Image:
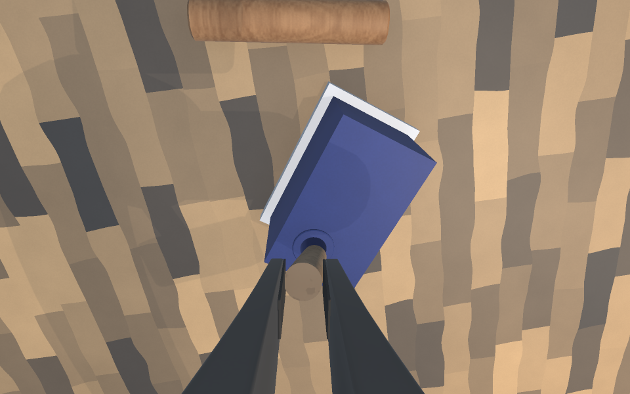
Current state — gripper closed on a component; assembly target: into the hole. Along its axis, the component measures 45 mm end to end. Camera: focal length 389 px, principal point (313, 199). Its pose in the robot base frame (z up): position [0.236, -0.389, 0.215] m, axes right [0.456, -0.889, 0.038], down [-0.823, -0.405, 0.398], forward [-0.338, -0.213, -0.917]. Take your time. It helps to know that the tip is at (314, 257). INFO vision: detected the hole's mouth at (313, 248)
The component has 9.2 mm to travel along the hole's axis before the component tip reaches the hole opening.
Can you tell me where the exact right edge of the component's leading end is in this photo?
(326, 256)

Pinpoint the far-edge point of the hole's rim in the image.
(314, 260)

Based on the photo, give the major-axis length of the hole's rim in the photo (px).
26 px

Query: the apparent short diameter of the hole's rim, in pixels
23 px

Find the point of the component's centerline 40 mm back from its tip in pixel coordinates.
(304, 278)

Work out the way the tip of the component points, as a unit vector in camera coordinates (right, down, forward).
[0.09, -0.03, 1.00]

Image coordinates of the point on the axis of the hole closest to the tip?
(314, 259)

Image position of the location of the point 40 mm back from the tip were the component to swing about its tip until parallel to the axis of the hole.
(319, 318)

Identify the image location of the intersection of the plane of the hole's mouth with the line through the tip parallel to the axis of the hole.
(313, 246)

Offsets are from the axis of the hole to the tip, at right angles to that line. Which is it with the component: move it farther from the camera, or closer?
Move it farther from the camera, 1.2 mm.

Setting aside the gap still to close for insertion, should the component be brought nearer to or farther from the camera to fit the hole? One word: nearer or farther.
farther

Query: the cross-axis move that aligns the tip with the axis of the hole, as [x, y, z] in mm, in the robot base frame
[-1.2, -0.4, 0.0]

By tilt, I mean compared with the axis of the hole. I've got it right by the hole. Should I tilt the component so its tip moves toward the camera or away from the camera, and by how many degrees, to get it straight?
Tip toward the camera, 22°

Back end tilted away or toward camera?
toward

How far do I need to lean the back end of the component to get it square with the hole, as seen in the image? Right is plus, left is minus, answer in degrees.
6°

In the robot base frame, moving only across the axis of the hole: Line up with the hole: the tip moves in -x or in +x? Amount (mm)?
-x, 1.2 mm

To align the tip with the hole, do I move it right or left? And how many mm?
Left, 0.2 mm

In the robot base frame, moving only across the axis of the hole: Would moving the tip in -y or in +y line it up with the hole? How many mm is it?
-y, 0.4 mm

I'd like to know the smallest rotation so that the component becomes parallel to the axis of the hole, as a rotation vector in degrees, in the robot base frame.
[16, -16, 0]

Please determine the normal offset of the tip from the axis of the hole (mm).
1.3 mm
